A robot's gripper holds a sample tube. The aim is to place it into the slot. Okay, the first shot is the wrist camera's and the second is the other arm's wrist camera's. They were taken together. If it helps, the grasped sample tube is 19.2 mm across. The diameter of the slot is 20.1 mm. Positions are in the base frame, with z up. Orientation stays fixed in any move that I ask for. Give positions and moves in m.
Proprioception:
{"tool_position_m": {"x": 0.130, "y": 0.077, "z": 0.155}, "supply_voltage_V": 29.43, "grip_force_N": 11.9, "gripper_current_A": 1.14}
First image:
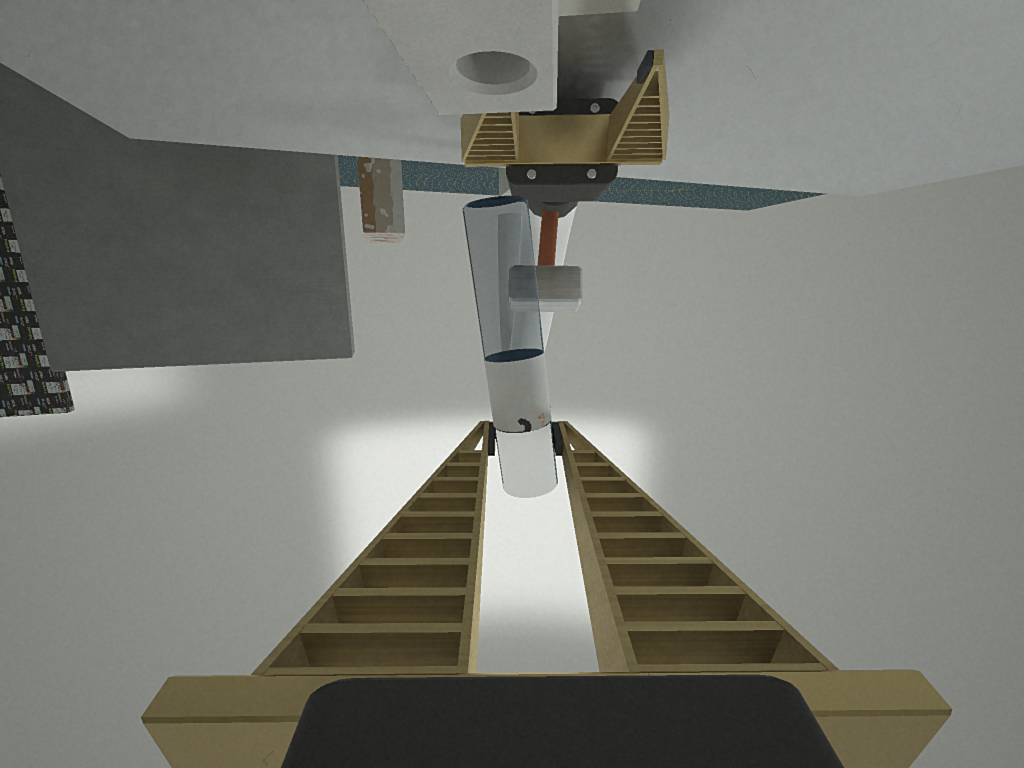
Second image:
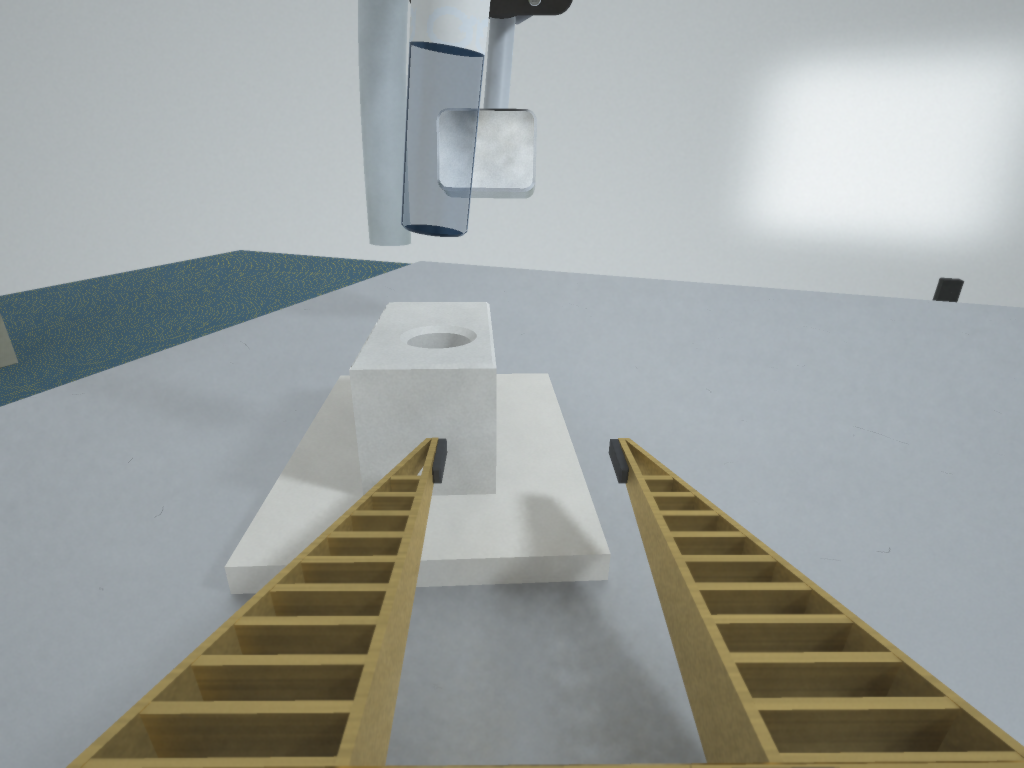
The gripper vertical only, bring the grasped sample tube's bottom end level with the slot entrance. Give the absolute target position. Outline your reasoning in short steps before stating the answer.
Now at {"x": 0.130, "y": 0.077, "z": 0.155}
Move by {"x": 0.000, "y": 0.000, "z": -0.032}
x: 0.130 + 0.000 = 0.130
y: 0.077 + 0.000 = 0.077
z: 0.155 - 0.032 = 0.123
Final answer: {"x": 0.130, "y": 0.077, "z": 0.123}
